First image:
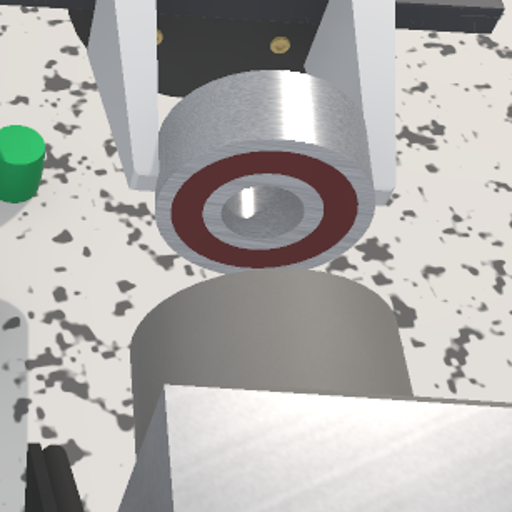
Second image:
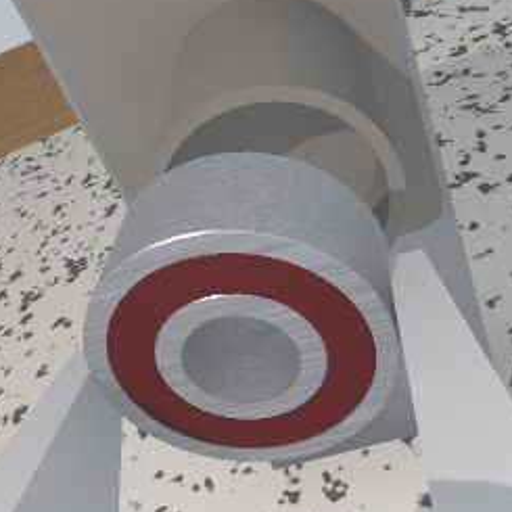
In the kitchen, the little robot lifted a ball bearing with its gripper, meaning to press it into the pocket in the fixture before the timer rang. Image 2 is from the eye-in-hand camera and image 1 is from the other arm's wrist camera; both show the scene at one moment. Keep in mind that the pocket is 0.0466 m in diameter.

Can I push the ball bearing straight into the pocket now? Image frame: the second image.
No. Tilt the ball bearing's back end 4 degrees right, pivoting on its leading end. Shift the ball bearing 4.3 mm right and 6.1 mm to the far side. Then guide it straight in.
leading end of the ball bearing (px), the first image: (262, 213)
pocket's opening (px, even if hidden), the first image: (260, 346)
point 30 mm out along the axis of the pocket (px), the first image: (245, 234)
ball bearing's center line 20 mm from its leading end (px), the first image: (259, 146)
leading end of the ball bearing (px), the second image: (252, 274)
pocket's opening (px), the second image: (275, 208)
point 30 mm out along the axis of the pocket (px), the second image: (278, 301)
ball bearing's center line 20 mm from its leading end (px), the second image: (241, 359)
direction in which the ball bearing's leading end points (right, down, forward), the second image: [0.05, -0.60, 0.80]
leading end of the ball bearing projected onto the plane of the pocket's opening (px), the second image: (254, 182)
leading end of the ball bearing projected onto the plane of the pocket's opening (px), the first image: (279, 327)
